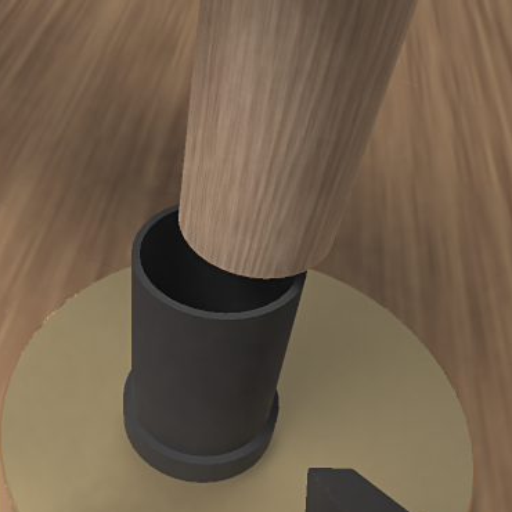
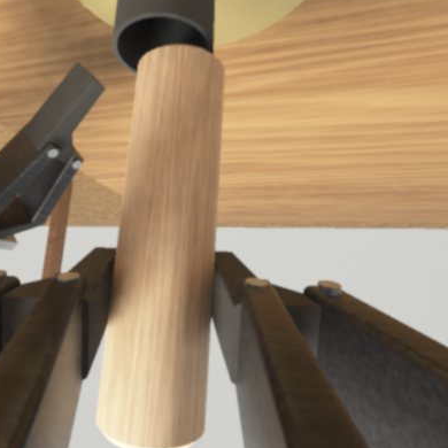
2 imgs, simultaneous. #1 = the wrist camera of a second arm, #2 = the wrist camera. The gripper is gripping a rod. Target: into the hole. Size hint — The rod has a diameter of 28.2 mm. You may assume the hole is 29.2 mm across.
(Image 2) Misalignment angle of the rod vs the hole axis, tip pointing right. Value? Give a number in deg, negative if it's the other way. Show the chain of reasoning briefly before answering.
Tip at (181, 68)
50 mm back along its center line: (168, 219)
If it were straight, that would be at (173, 218)
The difference has a component of 4.8 px left
At about 3.42 px/mm, that's 4.8 / 3.42 = 1.4 mm
Its tail end leans asin(1.4 / 50) = 2° that way, so its tip points right
Answer: 2
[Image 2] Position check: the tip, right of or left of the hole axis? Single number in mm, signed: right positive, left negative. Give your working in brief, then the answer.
Tip at (181, 68), hole at (162, 51)
Gap along the axis ≈ 2.9 mm
Pushed straight in, it lands at (182, 60)
Its miss has a component of 19.9 px right
Scale that way ≈ 3.09 px/mm
Offset = 19.9 / 3.09 = 6.4 mm
Answer: 6.4
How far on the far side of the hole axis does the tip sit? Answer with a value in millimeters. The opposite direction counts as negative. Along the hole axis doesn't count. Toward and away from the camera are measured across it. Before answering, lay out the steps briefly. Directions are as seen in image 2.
Image 2: tip at (181, 68), hole at (162, 51)
Image 1: tip at (254, 229), hole at (219, 254)
Let g be the gap along the axis, d the offset away from image 2's camera, and s the offset to the right in image 2
s ≈ 6.4 mm
In image 2 it looks 4.4 mm out along the axis: 0.79 g + 0.61 d - 0.02 s = 4.4
In image 1 it looks 5.8 mm across the axis (right is positive): 0.93 d + 0.37 s = 5.8
Solving: g = 2.9 mm, d = 3.7 mm
Answer: 3.7
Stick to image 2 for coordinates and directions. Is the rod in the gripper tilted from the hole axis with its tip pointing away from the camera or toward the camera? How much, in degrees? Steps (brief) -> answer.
If it were straight, the rod would be seen about 55° from end-on
It's seen about 57° from end-on
Its tail end leans 57 - 55 = 2° away from the camera, so its tip points toward the camera
Answer: 2° toward
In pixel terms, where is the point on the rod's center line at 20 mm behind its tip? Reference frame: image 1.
(275, 135)
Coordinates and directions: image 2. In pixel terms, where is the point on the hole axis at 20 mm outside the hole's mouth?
(158, 108)
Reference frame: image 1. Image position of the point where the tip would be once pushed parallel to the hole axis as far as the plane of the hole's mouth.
(252, 241)
